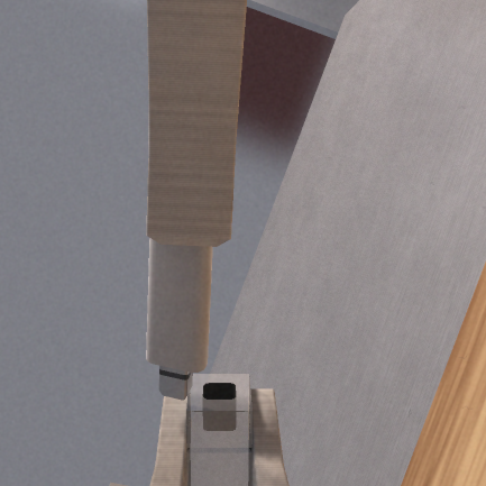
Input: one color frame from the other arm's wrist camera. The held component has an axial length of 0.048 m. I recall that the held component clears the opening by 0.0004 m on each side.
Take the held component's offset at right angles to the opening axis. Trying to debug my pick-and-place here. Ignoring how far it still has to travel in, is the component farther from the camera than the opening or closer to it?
Closer

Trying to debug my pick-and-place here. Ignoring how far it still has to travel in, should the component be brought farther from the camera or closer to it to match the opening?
Farther

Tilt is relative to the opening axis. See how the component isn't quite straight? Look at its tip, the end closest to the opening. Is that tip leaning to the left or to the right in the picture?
Left

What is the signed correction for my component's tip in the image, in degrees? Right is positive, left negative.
3°

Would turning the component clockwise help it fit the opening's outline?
No.

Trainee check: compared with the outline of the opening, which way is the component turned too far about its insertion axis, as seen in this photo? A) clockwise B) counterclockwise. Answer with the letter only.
A

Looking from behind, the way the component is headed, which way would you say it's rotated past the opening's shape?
Clockwise.

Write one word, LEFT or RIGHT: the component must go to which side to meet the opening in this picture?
RIGHT

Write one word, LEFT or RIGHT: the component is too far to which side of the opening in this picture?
LEFT

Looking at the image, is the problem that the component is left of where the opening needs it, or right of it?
It's left of it.

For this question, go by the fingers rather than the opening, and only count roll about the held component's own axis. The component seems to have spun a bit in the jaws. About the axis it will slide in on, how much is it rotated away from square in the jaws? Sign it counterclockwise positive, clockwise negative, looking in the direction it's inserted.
-15°
